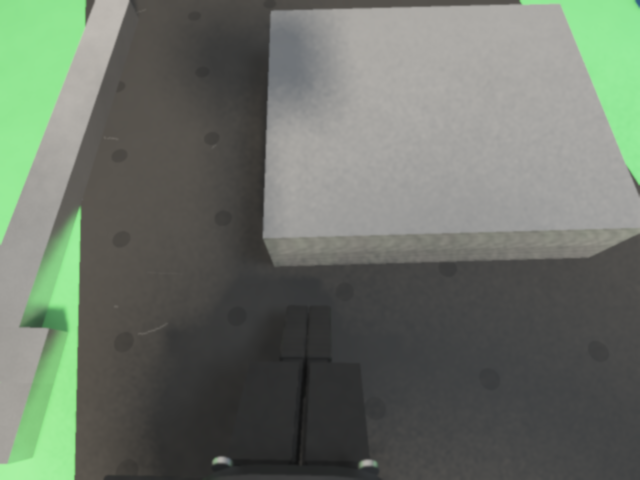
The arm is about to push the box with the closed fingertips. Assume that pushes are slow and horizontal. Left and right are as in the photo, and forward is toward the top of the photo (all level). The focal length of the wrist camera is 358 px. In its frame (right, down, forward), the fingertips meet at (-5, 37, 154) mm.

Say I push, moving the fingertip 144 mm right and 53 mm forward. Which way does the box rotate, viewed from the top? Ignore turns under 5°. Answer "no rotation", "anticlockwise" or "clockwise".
anticlockwise

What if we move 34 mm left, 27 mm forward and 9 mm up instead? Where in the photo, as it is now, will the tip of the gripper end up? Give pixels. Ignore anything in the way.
(231, 260)

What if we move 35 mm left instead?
(227, 325)

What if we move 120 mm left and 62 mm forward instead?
(69, 199)

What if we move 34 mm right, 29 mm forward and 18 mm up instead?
(391, 248)

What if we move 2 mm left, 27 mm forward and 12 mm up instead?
(304, 256)

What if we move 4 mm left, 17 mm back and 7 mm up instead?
(298, 366)
